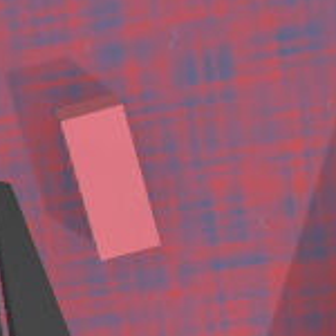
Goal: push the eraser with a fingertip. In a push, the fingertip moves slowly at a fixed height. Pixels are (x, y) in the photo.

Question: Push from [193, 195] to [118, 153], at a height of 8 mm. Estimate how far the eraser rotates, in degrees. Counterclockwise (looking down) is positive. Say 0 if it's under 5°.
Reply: 18
